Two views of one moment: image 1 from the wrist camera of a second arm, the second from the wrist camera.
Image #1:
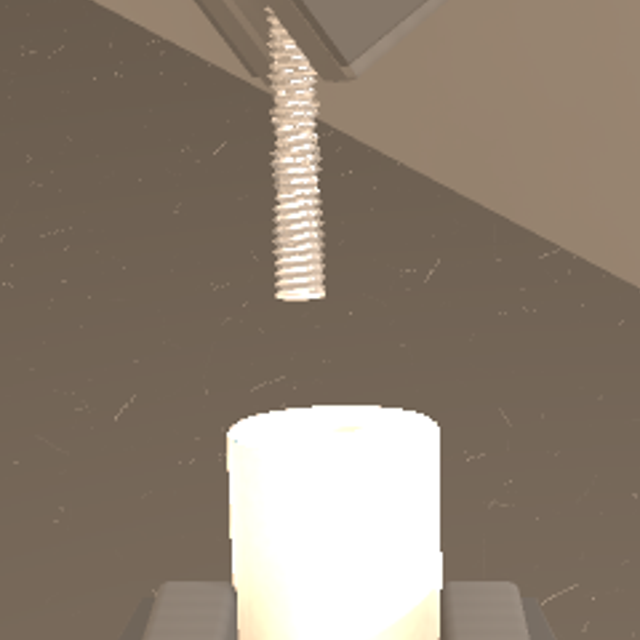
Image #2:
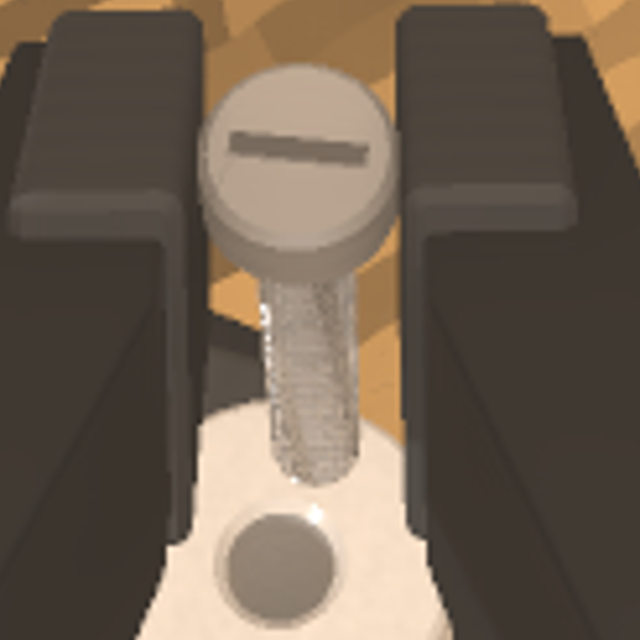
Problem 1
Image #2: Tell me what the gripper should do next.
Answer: Shift the gripped bolt 2.1 mm left and 1.4 mm closer to the camera. Then guide it straight in.
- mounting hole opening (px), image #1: (332, 425)
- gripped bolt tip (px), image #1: (300, 297)
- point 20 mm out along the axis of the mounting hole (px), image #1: (325, 163)
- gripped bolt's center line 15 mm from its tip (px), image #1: (294, 99)
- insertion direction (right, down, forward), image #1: [0.02, 0.99, 0.14]
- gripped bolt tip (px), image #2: (316, 445)
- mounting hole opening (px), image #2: (280, 562)
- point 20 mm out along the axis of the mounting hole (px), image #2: (262, 389)
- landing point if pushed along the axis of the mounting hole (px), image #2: (322, 527)
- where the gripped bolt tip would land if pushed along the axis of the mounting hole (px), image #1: (304, 422)
